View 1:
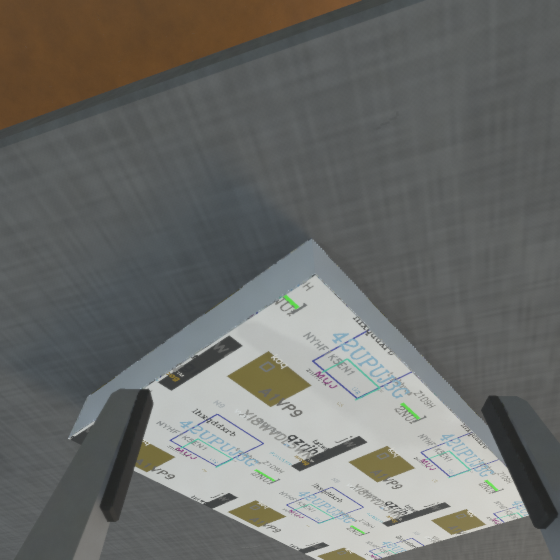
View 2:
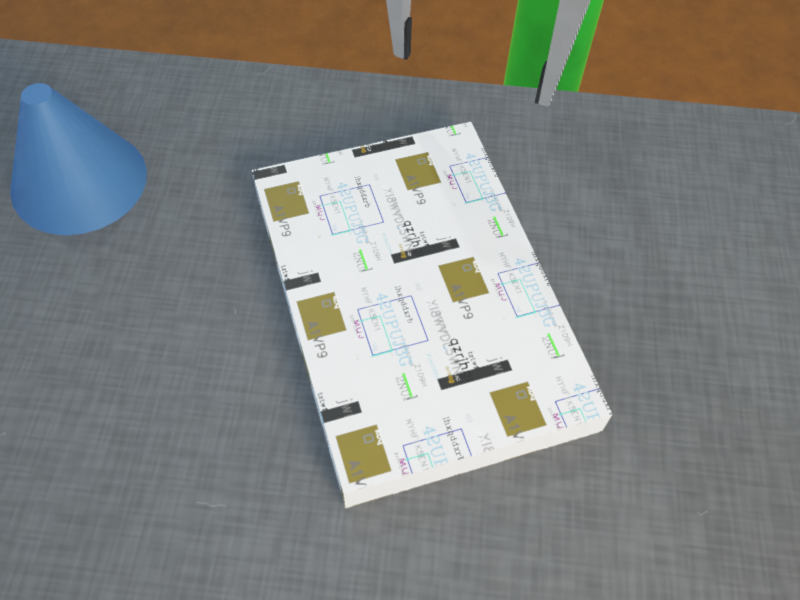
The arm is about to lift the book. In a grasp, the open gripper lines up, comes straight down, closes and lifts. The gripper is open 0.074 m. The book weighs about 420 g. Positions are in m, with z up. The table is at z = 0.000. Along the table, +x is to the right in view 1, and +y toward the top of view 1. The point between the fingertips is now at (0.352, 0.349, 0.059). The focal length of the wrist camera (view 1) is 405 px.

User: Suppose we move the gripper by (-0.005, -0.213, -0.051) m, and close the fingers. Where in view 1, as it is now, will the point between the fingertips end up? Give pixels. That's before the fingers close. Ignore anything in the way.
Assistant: (286, 540)

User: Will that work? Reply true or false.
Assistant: false
